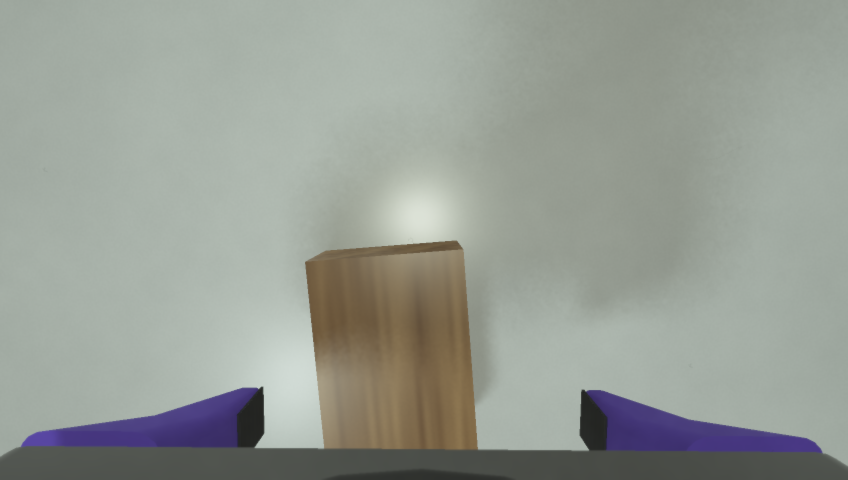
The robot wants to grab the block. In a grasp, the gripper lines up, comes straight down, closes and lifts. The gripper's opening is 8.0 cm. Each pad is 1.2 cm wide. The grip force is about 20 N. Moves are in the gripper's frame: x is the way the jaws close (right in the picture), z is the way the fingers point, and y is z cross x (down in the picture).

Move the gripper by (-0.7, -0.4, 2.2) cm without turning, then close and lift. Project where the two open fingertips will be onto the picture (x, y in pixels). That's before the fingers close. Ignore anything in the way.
(265, 363) and (533, 365)

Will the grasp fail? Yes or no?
No

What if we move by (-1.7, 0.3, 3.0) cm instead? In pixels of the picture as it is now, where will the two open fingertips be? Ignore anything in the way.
(242, 374) and (494, 376)

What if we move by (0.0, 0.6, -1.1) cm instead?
(248, 456) and (594, 459)

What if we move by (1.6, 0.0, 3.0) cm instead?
(348, 367) and (600, 369)

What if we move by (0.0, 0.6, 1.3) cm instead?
(280, 408) and (564, 410)
